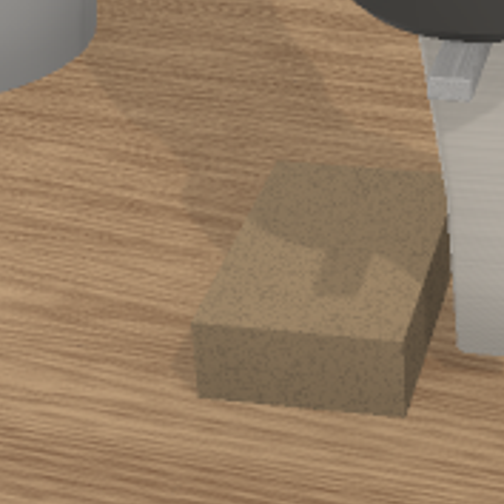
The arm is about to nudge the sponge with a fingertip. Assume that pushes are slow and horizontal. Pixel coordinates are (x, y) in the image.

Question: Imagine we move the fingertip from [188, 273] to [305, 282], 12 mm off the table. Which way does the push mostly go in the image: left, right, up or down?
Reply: right

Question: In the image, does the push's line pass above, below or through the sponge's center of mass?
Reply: Through it

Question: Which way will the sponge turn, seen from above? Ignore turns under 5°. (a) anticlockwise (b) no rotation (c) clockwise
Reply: b
